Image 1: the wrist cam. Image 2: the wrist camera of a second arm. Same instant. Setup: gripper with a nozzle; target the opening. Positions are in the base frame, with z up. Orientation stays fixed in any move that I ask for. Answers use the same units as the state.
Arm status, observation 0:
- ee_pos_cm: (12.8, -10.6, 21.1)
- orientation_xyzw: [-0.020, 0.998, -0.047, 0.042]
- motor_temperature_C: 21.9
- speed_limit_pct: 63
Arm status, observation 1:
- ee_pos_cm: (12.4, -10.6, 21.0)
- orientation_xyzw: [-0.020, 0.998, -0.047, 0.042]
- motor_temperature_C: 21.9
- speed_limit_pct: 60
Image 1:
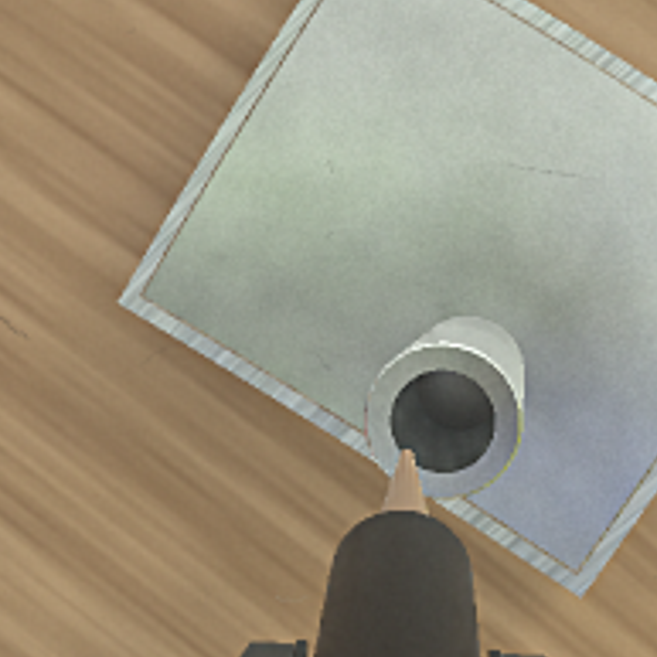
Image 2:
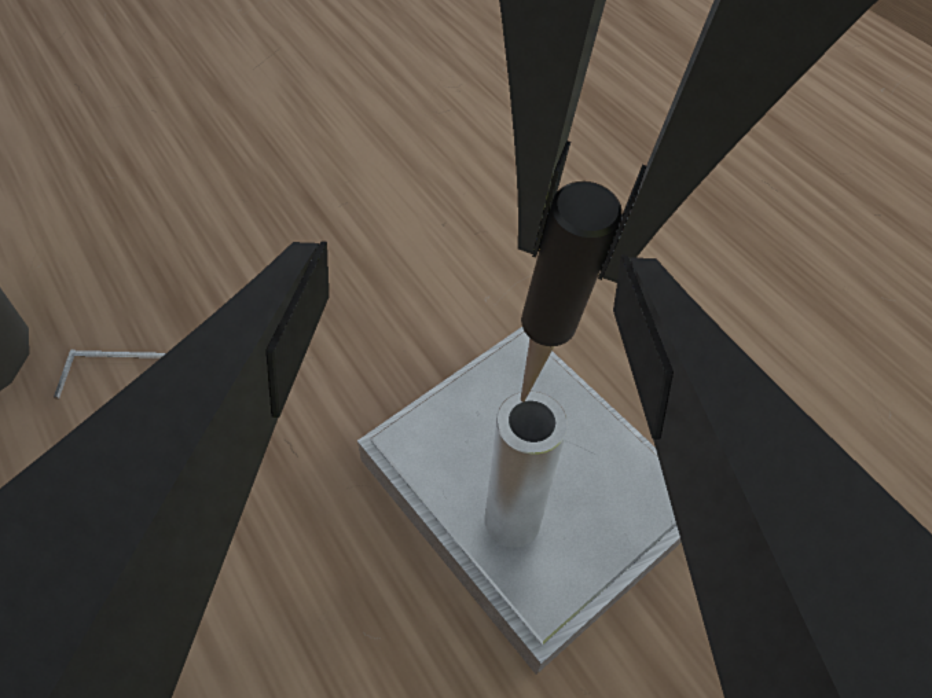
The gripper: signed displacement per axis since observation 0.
(-0.4, 0.0, -0.1)
